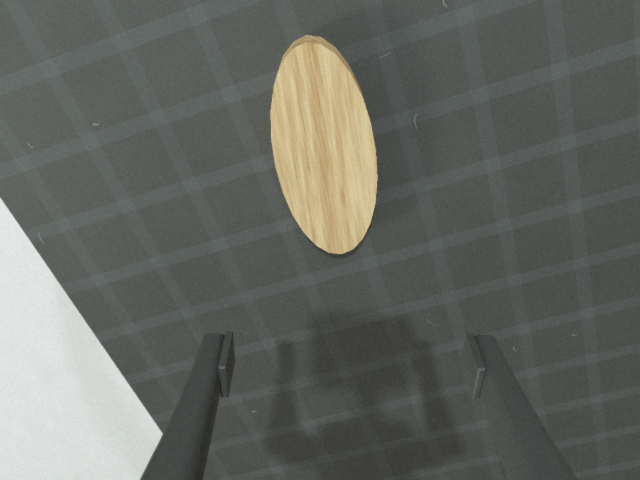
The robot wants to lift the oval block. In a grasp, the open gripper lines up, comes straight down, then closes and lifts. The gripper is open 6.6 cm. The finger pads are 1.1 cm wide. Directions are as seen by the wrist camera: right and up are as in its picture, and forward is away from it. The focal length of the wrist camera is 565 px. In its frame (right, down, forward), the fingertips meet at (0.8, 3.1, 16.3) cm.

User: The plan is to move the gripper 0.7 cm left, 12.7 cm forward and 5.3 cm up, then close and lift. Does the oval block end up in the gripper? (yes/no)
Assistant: yes

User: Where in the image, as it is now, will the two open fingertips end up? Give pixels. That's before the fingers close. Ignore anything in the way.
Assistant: (257, 195) and (386, 196)

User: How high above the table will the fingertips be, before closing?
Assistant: 0.6 cm
